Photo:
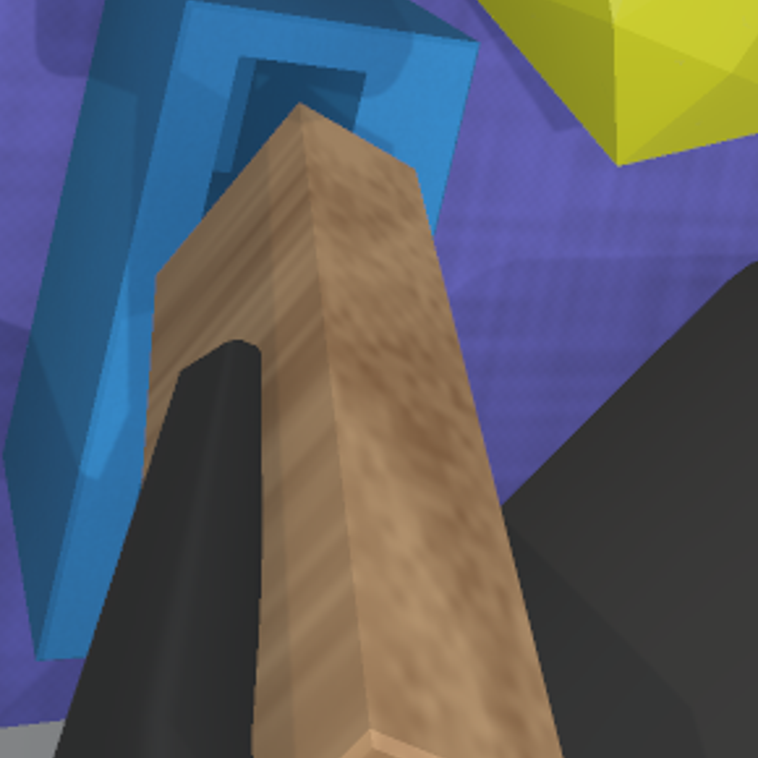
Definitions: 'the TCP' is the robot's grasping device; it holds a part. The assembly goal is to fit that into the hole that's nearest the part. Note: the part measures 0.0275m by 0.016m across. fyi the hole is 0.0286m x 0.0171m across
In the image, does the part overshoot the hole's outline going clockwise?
Yes.
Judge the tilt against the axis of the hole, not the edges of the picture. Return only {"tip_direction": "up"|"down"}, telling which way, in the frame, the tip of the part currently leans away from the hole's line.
{"tip_direction": "up"}
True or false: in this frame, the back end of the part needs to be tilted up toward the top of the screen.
True
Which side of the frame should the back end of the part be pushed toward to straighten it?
Right
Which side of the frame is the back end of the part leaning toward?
Left
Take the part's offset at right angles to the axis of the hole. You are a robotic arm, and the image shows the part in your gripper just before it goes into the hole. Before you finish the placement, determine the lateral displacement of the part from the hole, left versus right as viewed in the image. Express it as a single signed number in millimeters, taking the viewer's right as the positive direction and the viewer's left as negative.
-3 mm
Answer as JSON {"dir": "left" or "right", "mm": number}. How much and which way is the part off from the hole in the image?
{"dir": "left", "mm": 3}
